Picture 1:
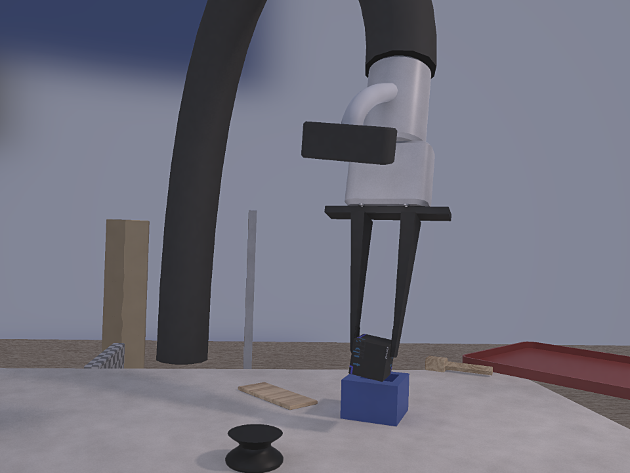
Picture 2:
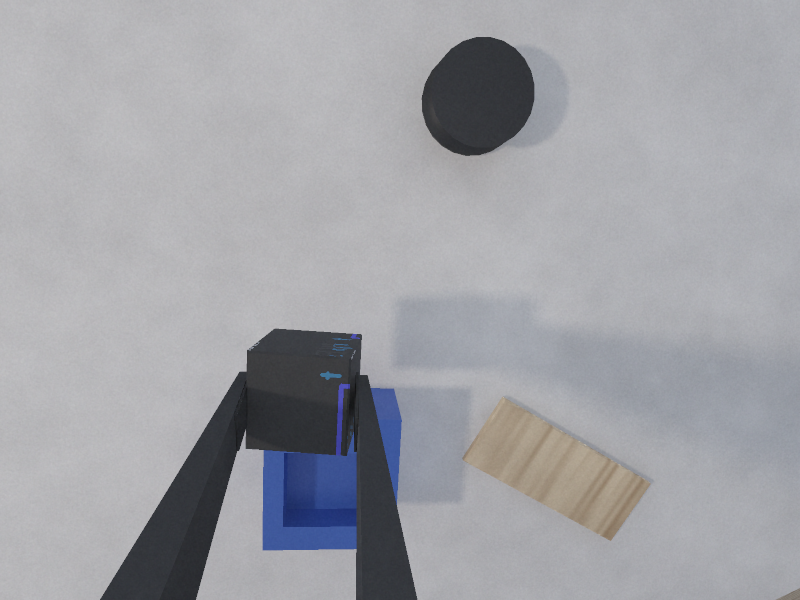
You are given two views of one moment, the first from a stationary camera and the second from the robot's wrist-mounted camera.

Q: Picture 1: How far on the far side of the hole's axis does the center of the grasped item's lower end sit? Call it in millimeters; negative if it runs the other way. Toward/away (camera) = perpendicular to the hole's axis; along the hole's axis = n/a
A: -43.2
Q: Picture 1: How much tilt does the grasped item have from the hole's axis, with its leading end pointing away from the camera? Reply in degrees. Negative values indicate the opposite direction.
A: +2
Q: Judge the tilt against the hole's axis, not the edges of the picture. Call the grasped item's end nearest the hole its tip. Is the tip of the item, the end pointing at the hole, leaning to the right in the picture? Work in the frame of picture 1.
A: No
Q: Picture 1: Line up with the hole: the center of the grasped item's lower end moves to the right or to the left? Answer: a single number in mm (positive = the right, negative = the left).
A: +7.5
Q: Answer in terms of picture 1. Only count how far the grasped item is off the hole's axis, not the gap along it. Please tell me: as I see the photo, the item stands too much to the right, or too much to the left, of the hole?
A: Too much to the left
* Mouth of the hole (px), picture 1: [379, 376]
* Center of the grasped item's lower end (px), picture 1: [369, 374]
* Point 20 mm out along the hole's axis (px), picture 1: [380, 351]
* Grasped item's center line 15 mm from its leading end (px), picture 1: [373, 353]
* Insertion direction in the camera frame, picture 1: [-0.03, 1.00, -0.01]
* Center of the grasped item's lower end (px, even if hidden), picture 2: [317, 373]
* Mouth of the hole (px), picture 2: [324, 490]
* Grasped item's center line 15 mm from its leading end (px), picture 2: [306, 390]
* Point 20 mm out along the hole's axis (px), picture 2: [320, 527]
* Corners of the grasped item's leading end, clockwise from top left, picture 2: [276, 329], [360, 335], [356, 415], [274, 409]
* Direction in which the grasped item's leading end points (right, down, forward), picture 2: [0.03, -0.16, 0.99]
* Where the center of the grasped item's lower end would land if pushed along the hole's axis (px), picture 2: [319, 362]
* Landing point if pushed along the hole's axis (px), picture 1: [369, 389]
